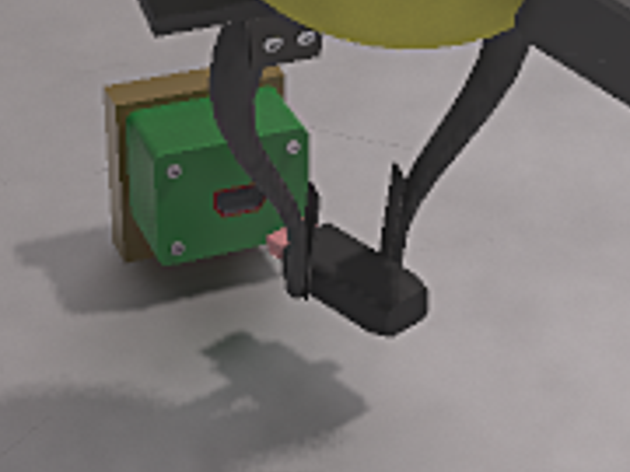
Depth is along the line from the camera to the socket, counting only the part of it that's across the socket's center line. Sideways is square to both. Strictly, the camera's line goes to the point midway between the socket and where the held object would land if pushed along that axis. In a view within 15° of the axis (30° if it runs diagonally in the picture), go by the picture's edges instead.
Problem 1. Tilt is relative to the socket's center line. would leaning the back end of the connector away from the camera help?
no

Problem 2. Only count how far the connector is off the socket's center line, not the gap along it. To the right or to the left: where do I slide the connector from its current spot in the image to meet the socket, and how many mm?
To the left, 4.3 mm

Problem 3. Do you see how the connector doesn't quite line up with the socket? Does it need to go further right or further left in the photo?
It needs to go further left.

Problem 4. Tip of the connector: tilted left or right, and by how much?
Left by 18°

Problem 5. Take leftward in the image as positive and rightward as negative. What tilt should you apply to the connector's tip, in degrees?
-18°

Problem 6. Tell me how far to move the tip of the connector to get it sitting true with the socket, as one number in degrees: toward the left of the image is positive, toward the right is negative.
-18°
